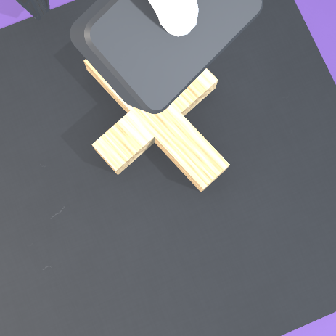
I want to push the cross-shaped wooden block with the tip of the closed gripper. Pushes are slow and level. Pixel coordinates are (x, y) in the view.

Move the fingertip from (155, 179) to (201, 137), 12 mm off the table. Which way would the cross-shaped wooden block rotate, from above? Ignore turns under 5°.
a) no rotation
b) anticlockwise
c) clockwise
b
